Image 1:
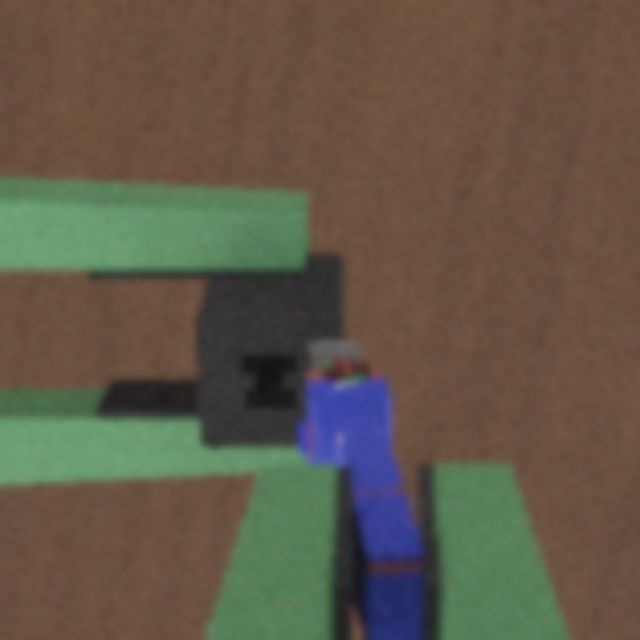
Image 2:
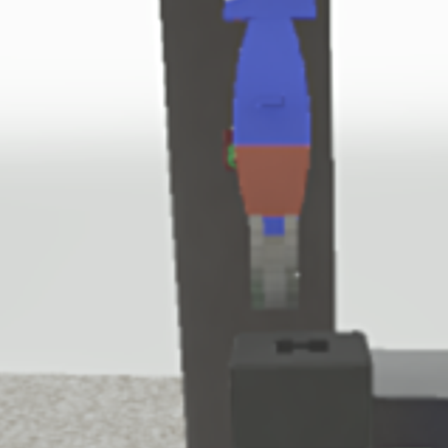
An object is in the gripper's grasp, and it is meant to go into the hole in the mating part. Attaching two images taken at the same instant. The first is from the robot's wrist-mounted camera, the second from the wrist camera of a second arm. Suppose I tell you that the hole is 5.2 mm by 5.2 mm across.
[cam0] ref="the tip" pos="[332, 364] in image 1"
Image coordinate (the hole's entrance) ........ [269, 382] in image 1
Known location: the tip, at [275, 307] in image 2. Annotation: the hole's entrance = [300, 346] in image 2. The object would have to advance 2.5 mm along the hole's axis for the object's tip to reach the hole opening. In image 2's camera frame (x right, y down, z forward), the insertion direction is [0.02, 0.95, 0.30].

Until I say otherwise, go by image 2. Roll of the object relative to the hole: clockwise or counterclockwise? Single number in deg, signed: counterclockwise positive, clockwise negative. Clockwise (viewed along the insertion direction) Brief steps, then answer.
Across its tip, its midline runs from [252, 307] to [298, 307]
Matched to the hole, that would run from [252, 307] to [298, 307]
So it's rolled about 0°
So: 0

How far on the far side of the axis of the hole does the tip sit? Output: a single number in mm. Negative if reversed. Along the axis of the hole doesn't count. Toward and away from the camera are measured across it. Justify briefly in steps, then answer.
Image 2: tip at [275, 307], hole at [300, 346]
Image 1: tip at [332, 364], hole at [269, 382]
Let g be the gap along the axis, d the offset away from image 2's camera, and s the offset to the right in image 2
s ≈ -2.4 mm
In image 2 it looks 3.9 mm out along the axis: 0.97 g + 0.24 d = 3.9
In image 1 it looks 5.3 mm across the axis (right is positive): 0.98 d + 0.2 s = 5.3
Solving: g = 2.6 mm, d = 5.9 mm
So: 5.9

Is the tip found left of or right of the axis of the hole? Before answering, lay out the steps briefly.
Tip at [275, 307], hole at [300, 346]
Gap along the axis ≈ 2.5 mm
Pushed straight in, it lands at [276, 332]
Its miss has a component of 24.5 px left
Scale that way ≈ 10.27 px/mm
Offset = 24.5 / 10.27 = 2.4 mm
So: left

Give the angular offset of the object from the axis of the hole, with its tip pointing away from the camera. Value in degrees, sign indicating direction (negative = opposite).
-6

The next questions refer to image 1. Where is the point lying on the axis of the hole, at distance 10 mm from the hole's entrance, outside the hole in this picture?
[263, 416]

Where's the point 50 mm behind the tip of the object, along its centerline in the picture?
[388, 584]

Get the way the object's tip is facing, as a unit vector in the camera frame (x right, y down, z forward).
[-0.09, -0.34, 0.94]

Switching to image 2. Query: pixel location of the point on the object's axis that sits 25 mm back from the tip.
[270, 45]

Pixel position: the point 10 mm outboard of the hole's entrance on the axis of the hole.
[299, 241]

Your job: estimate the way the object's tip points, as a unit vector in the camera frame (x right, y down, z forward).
[0.01, 0.98, 0.21]

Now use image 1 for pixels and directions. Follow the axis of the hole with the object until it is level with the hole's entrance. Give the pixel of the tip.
[333, 356]

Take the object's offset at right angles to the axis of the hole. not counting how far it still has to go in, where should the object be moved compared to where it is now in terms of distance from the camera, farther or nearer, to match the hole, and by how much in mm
farther, 3.2 mm

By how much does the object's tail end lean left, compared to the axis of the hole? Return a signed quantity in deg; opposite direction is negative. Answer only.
-6

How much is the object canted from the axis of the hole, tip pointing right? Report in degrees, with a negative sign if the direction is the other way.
-6

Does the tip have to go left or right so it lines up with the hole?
left

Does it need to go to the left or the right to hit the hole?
left
